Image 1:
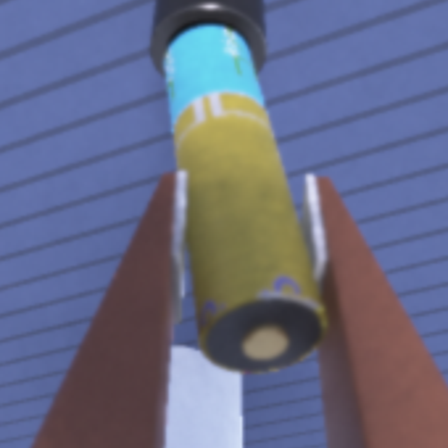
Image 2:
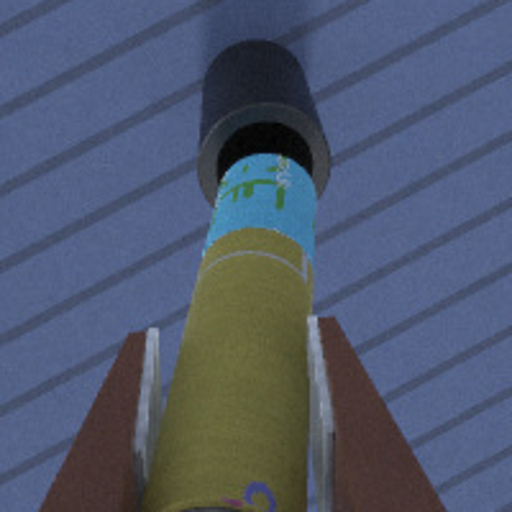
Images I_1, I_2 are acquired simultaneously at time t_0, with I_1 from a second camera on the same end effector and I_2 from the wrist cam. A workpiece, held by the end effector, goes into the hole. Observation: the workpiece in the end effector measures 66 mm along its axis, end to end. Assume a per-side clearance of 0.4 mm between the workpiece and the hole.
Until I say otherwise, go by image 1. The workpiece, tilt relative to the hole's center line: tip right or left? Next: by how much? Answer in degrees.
8° left
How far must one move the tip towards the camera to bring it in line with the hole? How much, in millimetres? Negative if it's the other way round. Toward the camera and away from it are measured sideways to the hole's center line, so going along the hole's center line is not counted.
-3
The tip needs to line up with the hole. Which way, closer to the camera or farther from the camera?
Farther
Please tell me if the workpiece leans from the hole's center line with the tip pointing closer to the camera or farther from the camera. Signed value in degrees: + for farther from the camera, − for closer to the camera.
6
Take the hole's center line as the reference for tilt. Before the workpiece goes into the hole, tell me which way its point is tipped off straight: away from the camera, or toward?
Away
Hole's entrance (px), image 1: (208, 52)
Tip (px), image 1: (207, 61)
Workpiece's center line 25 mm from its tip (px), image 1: (223, 140)
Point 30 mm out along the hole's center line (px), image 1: (204, 156)
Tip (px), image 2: (267, 195)
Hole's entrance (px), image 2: (265, 167)
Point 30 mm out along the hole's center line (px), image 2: (276, 255)
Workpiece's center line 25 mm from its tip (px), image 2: (254, 290)
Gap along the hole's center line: 6 mm
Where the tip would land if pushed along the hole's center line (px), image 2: (265, 180)
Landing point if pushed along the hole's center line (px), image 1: (207, 43)
